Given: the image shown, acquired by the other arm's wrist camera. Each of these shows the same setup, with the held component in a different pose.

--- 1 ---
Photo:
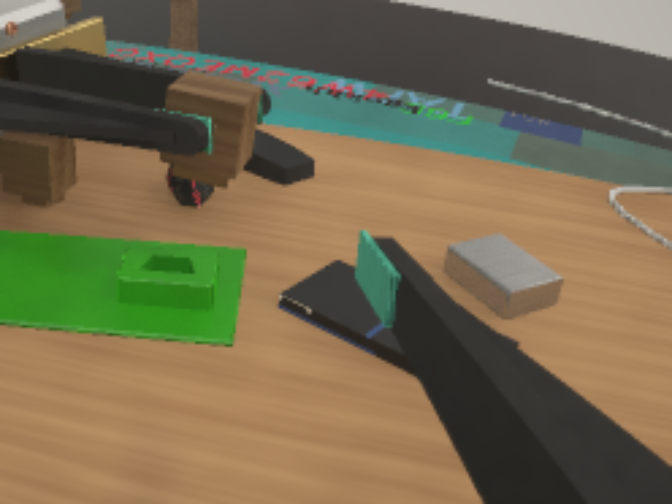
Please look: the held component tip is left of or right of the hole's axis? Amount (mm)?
Right, 9.4 mm
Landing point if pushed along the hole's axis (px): [201, 265]
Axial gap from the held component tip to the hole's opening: 28.3 mm

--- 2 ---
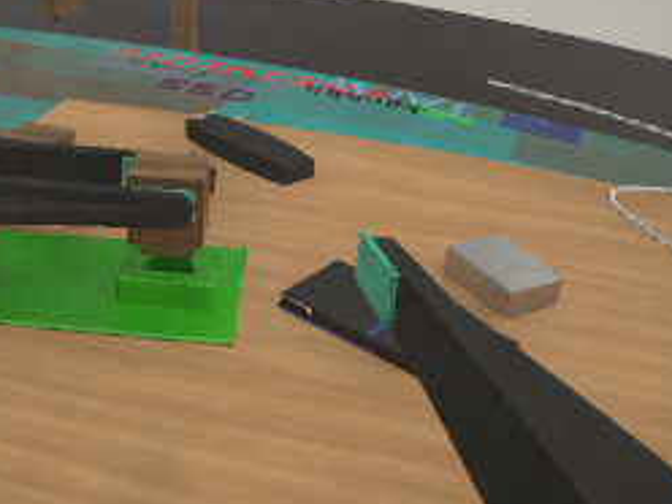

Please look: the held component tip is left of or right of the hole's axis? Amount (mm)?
0.0 mm
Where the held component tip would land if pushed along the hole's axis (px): [169, 264]
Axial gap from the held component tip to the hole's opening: 4.9 mm

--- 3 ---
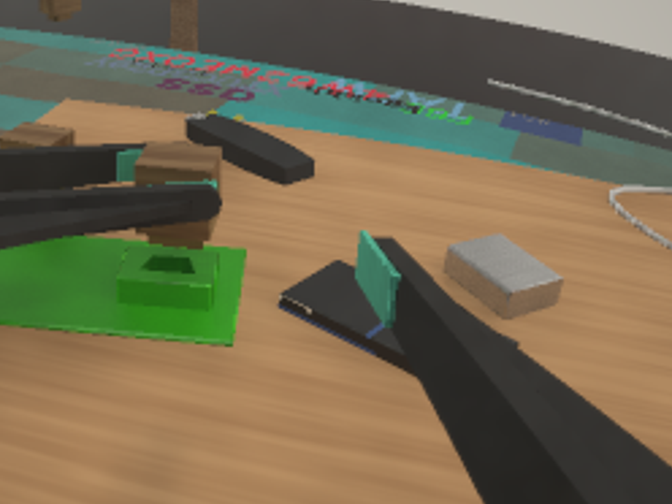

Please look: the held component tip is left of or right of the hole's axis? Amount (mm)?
Right, 2.5 mm
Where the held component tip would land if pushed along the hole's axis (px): [177, 264]
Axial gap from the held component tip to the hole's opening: 7.9 mm

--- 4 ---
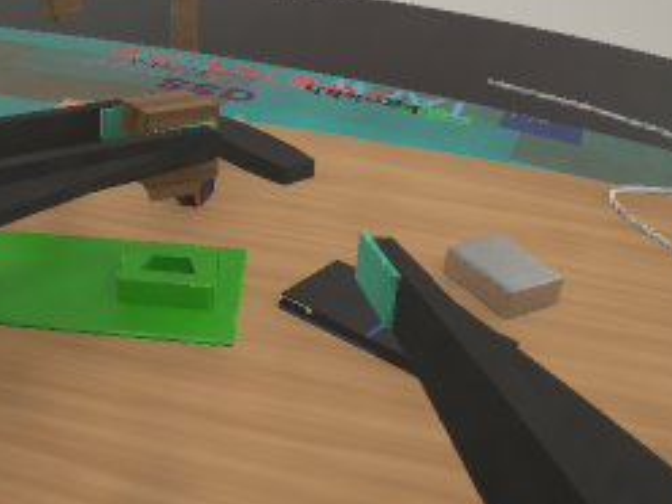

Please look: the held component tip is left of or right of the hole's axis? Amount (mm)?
Left, 0.2 mm
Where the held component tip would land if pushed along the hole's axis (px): [168, 263]
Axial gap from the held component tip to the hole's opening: 22.9 mm

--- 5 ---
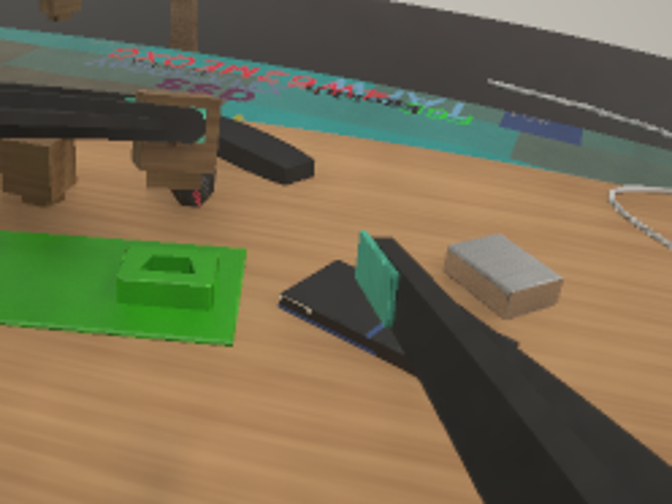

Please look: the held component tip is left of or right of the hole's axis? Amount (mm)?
Right, 0.3 mm
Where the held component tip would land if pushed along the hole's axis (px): [170, 256]
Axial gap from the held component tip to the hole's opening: 22.8 mm
